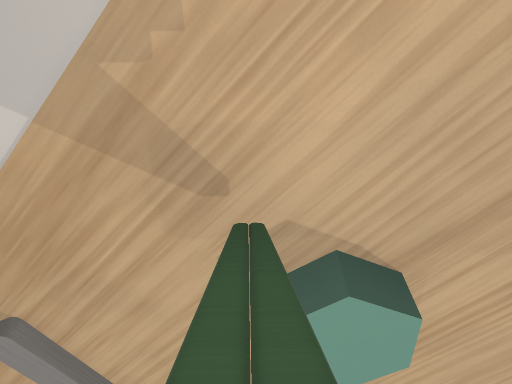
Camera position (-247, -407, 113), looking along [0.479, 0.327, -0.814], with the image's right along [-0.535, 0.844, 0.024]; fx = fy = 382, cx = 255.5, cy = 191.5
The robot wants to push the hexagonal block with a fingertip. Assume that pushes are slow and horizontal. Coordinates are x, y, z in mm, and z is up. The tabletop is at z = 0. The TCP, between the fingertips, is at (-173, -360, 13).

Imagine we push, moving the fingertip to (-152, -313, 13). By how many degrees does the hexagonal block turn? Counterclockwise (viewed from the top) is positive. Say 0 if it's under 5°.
0
